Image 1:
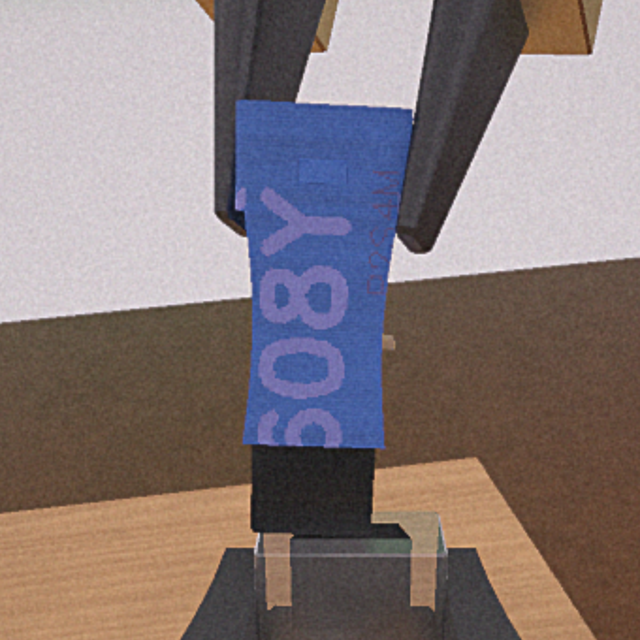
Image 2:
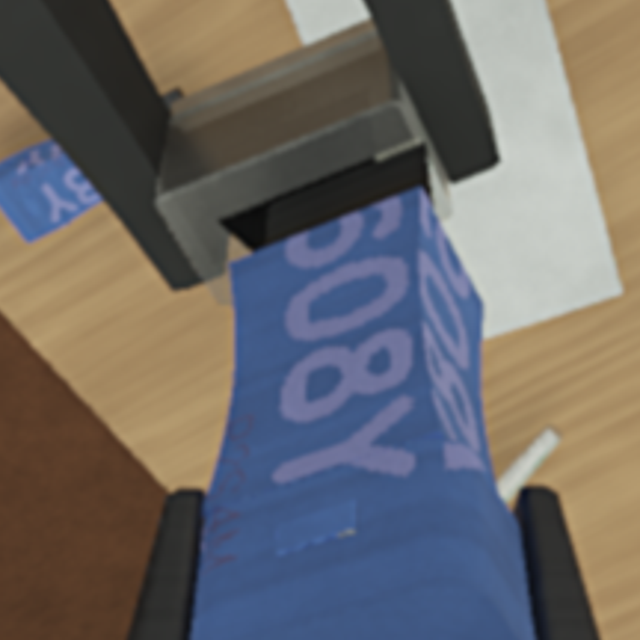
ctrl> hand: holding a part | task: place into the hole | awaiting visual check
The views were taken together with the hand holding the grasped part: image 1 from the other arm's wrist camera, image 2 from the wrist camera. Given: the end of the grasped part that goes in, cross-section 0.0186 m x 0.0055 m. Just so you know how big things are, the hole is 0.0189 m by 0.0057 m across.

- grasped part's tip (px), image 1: (311, 528)
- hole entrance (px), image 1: (350, 531)
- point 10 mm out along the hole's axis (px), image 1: (350, 472)
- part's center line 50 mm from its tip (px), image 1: (322, 199)
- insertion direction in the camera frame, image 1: [0.00, 0.93, 0.36]
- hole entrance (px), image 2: (304, 209)
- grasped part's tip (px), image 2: (357, 191)
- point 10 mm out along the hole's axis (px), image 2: (304, 261)
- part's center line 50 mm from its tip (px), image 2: (362, 550)
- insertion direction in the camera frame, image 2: [-0.03, -0.59, 0.81]
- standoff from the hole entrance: 1 mm
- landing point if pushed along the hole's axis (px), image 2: (357, 188)
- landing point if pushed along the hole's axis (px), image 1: (311, 531)
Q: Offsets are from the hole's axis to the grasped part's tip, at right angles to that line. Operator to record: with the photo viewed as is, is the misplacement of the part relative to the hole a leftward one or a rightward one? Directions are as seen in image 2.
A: Rightward
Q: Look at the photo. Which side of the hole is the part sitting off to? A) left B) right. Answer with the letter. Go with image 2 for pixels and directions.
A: B
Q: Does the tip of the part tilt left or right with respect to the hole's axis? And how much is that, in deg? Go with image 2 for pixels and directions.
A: right, 1°
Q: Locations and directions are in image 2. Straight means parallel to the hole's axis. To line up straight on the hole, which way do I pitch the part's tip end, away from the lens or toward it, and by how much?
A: Away from the lens, 3°
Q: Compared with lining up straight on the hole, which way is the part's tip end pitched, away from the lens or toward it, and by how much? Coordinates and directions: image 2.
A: Toward the lens, 3°
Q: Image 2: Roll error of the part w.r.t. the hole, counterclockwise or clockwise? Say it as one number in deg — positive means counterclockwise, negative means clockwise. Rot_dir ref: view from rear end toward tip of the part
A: 2
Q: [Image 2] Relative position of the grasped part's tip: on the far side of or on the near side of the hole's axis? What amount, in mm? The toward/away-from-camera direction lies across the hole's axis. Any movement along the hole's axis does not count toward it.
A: near side, 3 mm
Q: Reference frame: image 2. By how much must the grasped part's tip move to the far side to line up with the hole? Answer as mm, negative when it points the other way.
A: 3
